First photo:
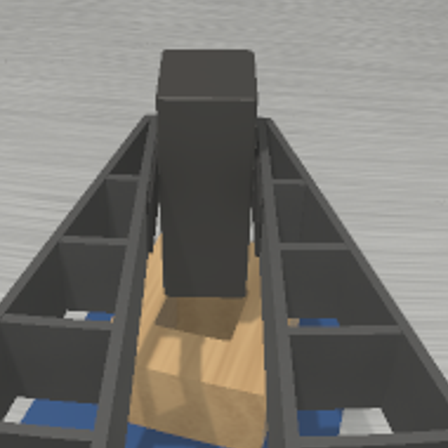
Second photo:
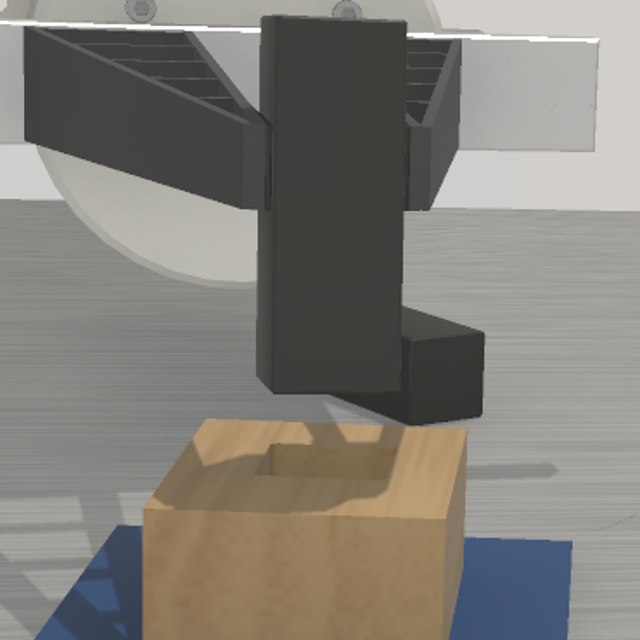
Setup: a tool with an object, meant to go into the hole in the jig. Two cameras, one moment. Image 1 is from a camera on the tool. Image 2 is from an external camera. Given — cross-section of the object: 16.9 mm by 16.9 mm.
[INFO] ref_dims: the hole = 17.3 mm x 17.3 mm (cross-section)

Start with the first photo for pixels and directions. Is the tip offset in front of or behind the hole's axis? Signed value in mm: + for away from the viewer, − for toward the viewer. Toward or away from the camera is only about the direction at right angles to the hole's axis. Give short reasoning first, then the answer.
The first photo: tip at (205, 269), hole at (202, 307)
The second photo: tip at (327, 385), hole at (327, 461)
Let g be the gap along the axis, d the offset away from the first photo's camera, and s the offset to the right in the first photo
s ≈ 0.3 mm
In the first photo it looks 8.1 mm out along the axis: 0.72 g + 0.7 d = 8.1
In the second photo it looks 10.1 mm out along the axis: 0.97 g - 0.25 d - 0.04 s = 10.1
Solving: g = 10.6 mm, d = 0.7 mm
=> 0.7
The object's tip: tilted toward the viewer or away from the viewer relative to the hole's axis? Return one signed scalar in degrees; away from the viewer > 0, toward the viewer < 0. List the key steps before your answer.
If it were straight, the object would be seen about 49° from end-on
It's seen about 44° from end-on
Its top leans 49 - 44 = 5° toward the viewer, so its tip points away from the viewer
=> 5
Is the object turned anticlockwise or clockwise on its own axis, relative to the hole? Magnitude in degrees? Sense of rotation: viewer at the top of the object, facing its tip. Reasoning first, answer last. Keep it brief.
Across its tip, its midline runs from (165, 268) to (245, 269)
Matched to the hole, that would run from (167, 260) to (244, 277)
So it's rolled about 15° anticlockwise
=> 15 deg anticlockwise
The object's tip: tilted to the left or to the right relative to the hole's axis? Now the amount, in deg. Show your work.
Tip at (205, 269)
30 mm back along its center line: (206, 158)
If it were straight, that would be at (208, 150)
The difference has a component of 1.8 px to the left
At about 5.3 px/mm, that's 1.8 / 5.3 = 0.3 mm
Its top leans asin(0.3 / 30) = 1° that way, so its tip points to the right
=> 1 deg right
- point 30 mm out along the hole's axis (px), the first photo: (205, 197)
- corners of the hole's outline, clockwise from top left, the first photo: (178, 274), (250, 289), (230, 342), (152, 324)
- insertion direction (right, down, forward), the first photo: [-0.01, 0.90, 0.43]
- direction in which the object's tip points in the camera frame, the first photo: [0.01, 0.86, 0.51]
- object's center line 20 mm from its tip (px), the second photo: (329, 236)
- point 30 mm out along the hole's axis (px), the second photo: (331, 241)
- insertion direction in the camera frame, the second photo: [-0.06, 0.98, 0.20]
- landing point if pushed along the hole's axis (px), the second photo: (325, 462)
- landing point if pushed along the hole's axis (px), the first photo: (204, 304)
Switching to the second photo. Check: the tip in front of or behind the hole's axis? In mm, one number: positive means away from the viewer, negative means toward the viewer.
-0.8
